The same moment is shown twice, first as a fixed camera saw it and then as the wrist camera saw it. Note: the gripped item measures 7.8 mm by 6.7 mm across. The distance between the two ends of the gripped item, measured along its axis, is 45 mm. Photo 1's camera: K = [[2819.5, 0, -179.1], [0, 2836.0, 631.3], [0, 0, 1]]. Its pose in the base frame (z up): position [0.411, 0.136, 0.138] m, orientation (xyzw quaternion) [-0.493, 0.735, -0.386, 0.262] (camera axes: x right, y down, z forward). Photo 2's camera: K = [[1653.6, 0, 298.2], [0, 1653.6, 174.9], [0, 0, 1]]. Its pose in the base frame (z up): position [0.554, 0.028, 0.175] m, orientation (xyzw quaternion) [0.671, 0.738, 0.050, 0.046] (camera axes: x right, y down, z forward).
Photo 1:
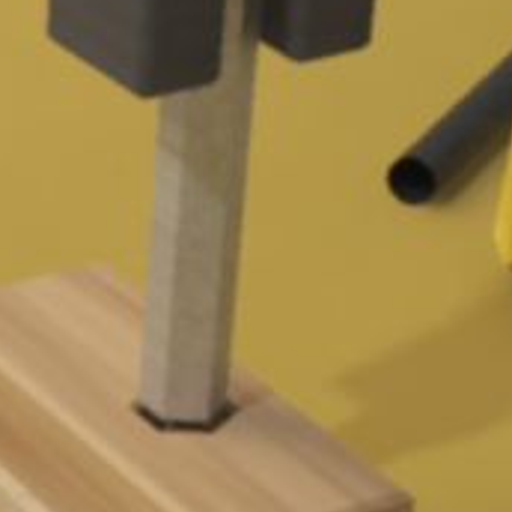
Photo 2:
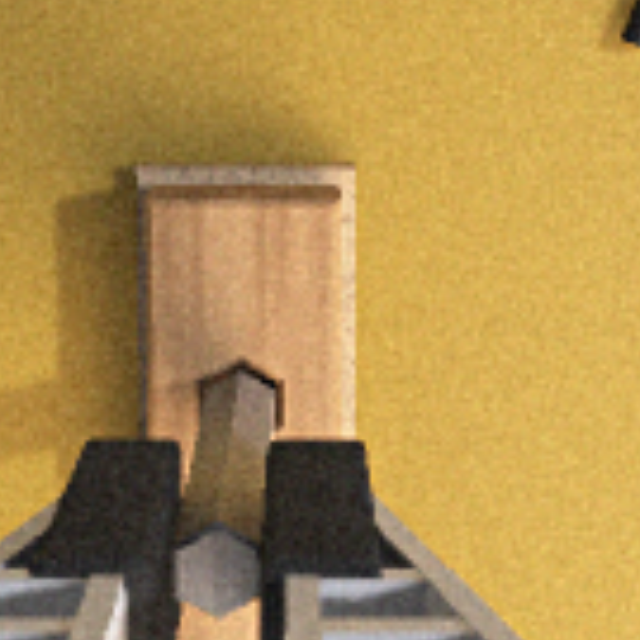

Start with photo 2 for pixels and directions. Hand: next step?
It's lined up and straight, so guide it straight in.
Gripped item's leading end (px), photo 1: (182, 405)
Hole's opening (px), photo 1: (184, 408)
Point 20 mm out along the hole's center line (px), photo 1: (200, 199)
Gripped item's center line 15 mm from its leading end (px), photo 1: (194, 250)
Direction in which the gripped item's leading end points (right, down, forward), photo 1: [0.00, 0.83, 0.56]
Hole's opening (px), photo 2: (240, 404)
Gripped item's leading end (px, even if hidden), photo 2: (240, 407)
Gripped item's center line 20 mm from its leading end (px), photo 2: (232, 469)
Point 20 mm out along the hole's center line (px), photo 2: (232, 465)
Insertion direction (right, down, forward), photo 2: [0.00, -0.13, 0.99]
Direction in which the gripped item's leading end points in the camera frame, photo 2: [0.00, -0.14, 0.99]
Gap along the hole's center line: 0.2 mm
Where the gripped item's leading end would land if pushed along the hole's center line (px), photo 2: (241, 406)
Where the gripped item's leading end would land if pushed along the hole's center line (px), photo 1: (182, 406)
